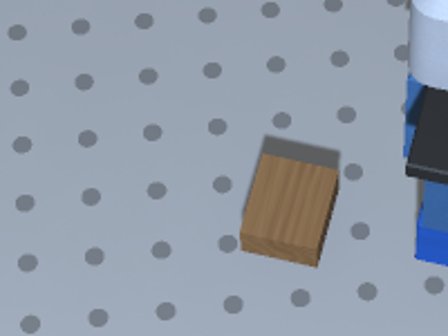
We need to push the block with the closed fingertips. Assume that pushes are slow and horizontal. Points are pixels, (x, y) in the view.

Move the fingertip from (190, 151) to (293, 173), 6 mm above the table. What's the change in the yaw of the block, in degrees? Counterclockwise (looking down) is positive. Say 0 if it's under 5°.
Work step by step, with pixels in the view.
In the view, it goes mostly right.
The center of mass is at (290, 210).
The push's line passes above the center of mass.
Pushing right, above the center of mass, turns it clockwise.
Answer: -52
